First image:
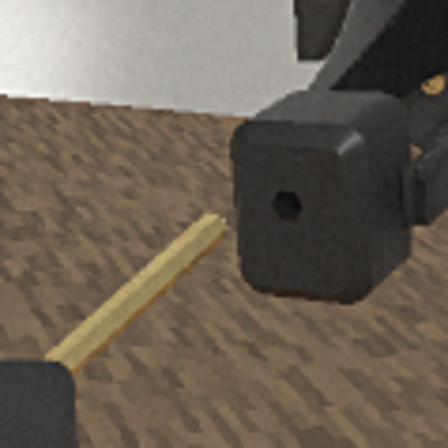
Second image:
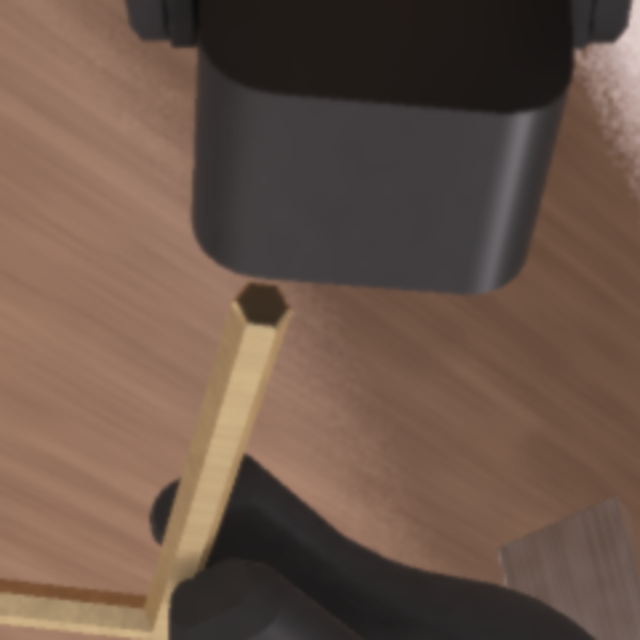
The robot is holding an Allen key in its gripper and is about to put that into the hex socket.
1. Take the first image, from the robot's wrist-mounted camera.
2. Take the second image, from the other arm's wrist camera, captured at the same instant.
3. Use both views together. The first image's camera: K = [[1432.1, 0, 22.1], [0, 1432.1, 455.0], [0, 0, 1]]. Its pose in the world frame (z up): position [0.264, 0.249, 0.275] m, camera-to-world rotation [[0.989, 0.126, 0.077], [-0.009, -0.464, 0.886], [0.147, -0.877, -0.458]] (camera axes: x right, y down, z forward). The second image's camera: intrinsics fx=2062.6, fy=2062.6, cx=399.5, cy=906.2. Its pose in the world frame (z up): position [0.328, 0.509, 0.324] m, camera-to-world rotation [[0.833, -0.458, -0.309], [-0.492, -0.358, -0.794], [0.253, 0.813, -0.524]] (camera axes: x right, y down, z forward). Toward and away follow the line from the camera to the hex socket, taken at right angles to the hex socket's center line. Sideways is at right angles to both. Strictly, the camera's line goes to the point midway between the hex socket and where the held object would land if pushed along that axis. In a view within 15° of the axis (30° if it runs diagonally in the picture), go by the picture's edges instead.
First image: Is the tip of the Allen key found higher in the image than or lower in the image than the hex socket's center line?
Higher

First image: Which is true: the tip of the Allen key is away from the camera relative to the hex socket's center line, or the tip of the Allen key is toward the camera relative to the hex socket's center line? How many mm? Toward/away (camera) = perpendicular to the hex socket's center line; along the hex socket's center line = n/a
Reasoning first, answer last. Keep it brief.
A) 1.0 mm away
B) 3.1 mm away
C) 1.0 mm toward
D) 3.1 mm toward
The first image: leading end at (215, 225), hex socket at (287, 205)
The second image: leading end at (262, 305), hex socket at (348, 176)
Let g be the gap along the axis, d the offset away from the first image's camera, and s the offset downward in the first image
s ≈ -3.4 mm
In the first image it looks 8.5 mm out along the axis: 0.55 g + 0.84 d + 0.01 s = 8.5
In the second image it looks 8.5 mm out along the axis: 0.69 g - 0.36 d - 0.62 s = 8.5
Solving: g = 10.9 mm, d = 3.1 mm
So: B

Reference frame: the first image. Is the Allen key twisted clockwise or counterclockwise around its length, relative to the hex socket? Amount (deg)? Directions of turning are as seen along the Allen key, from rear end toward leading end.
0 deg

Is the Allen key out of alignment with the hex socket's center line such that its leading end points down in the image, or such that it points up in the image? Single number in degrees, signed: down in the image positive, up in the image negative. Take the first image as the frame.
-5

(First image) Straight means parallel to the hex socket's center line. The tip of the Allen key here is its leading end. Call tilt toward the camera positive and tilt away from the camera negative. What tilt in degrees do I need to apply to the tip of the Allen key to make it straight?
-11°

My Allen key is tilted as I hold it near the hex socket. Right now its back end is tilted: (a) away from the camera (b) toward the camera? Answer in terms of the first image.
a

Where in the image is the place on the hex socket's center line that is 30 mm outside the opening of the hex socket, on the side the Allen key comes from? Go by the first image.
(169, 292)

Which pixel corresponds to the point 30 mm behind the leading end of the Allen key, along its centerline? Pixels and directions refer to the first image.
(71, 355)

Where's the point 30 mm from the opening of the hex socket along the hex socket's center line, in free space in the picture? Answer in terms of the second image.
(309, 477)

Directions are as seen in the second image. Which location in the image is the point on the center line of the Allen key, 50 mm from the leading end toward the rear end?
(171, 596)

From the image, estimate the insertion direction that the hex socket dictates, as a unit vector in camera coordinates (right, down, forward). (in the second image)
[0.12, -0.41, -0.91]

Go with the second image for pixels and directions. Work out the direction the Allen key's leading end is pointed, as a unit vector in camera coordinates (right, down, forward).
[0.22, -0.23, -0.95]

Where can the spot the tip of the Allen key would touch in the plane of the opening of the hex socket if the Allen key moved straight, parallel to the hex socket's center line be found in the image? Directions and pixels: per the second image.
(273, 182)

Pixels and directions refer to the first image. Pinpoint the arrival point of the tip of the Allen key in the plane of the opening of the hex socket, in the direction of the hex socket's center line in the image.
(255, 196)
